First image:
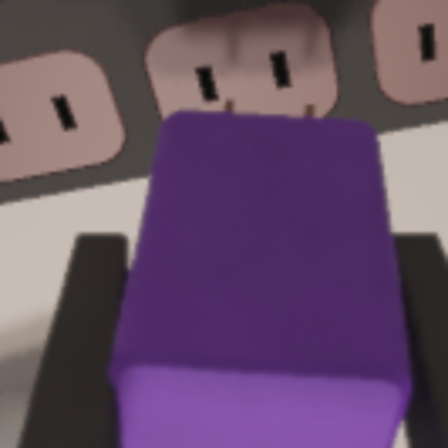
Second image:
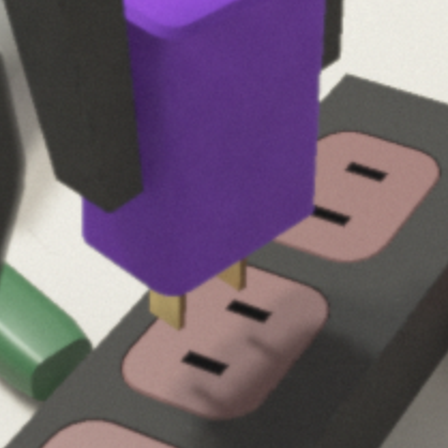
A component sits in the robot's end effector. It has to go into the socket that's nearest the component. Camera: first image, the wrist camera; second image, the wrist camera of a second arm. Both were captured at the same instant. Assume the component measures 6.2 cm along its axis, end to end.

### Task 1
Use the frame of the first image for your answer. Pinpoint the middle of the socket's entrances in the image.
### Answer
(243, 77)

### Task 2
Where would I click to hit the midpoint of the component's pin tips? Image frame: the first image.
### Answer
(268, 117)

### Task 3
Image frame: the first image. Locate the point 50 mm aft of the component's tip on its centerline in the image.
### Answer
(259, 348)

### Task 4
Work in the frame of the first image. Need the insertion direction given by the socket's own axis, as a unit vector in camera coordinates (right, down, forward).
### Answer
[-0.01, -0.64, 0.76]

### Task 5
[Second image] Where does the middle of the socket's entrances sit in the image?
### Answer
(227, 336)

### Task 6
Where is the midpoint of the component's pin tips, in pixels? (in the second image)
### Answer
(198, 301)

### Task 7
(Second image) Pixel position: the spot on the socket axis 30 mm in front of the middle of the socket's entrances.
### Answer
(208, 194)

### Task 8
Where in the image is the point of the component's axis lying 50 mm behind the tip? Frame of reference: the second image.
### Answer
(202, 36)

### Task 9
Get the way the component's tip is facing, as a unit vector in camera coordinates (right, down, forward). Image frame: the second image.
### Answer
[-0.10, 0.85, 0.51]

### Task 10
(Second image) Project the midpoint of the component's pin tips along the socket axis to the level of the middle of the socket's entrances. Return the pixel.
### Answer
(205, 345)

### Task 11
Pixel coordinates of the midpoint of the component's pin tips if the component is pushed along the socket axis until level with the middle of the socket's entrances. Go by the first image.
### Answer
(263, 83)

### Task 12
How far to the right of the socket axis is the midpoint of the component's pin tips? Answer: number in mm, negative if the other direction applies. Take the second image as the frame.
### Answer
-3.6

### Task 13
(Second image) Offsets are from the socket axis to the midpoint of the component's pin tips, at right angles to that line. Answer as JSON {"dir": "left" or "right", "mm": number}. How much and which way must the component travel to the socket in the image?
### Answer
{"dir": "right", "mm": 3.6}

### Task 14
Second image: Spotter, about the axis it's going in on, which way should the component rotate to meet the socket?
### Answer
Counterclockwise

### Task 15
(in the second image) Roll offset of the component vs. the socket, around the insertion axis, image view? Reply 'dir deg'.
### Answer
cw 13

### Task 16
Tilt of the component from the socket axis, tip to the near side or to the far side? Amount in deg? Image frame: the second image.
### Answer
near side, 1 degree

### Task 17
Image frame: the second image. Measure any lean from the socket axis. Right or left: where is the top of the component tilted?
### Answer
right

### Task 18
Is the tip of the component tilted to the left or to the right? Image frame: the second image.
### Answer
The tip is tilted to the left.

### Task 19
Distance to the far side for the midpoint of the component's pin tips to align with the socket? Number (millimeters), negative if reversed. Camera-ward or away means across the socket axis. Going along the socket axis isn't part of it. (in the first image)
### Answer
-1.9

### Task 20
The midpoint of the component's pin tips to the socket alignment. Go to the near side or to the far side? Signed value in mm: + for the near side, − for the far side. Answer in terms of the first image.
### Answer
1.9

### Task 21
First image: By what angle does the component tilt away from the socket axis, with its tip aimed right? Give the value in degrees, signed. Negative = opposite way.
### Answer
5

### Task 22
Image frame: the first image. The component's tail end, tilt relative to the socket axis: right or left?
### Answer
left
